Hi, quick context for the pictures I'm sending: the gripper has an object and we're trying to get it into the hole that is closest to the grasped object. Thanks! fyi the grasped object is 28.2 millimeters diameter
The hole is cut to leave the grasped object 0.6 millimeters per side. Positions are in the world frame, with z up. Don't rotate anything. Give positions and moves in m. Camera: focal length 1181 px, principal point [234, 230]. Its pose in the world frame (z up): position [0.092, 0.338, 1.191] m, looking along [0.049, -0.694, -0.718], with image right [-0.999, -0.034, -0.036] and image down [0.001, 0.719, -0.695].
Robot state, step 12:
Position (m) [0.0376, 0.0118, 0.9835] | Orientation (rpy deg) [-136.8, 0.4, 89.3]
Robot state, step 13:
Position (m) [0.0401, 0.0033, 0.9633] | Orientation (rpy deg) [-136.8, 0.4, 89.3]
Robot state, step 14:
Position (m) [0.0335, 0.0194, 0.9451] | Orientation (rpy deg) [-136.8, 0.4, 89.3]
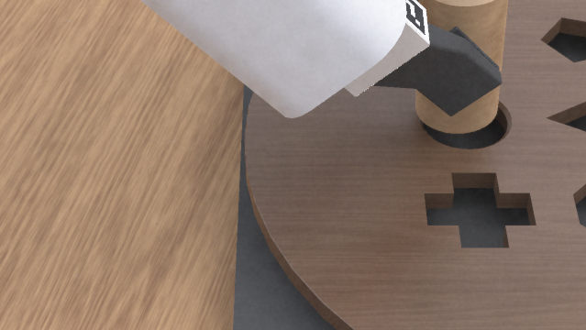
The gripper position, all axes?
[0.0335, 0.0194, 0.9451]
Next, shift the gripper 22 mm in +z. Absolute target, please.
[0.0335, 0.0194, 0.9671]
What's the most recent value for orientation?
[-136.8, 0.4, 89.3]
